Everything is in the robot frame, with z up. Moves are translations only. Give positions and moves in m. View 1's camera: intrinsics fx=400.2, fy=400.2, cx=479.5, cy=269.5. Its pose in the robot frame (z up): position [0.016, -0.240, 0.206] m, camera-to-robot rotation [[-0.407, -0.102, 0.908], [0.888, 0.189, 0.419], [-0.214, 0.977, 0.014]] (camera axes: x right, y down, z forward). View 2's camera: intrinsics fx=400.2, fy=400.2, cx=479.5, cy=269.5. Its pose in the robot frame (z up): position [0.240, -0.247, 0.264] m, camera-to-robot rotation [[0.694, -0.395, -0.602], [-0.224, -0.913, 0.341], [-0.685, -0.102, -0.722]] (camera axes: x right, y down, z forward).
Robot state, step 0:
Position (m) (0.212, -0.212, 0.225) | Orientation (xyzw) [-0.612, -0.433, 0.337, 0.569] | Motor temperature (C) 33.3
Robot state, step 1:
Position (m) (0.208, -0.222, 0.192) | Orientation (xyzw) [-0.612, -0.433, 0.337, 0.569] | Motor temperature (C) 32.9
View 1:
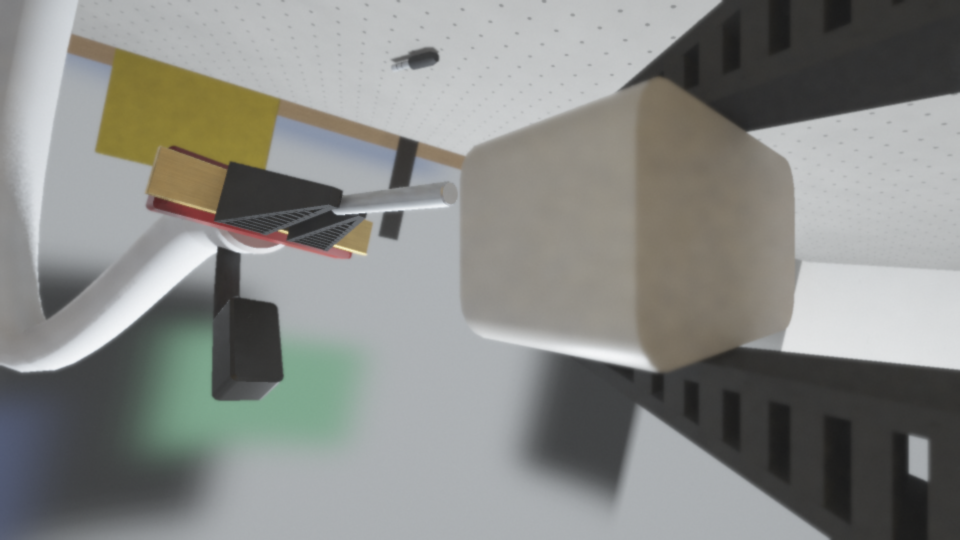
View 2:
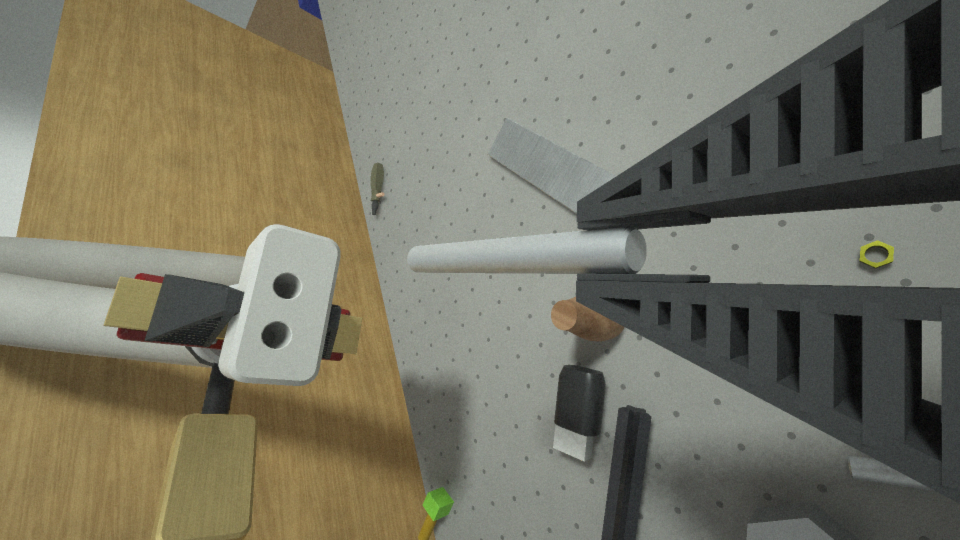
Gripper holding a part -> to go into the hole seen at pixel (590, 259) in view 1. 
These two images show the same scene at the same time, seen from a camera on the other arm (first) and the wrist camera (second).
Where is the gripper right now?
(0.208, -0.222, 0.192)

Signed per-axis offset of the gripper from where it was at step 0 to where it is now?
(-0.004, -0.010, -0.033)
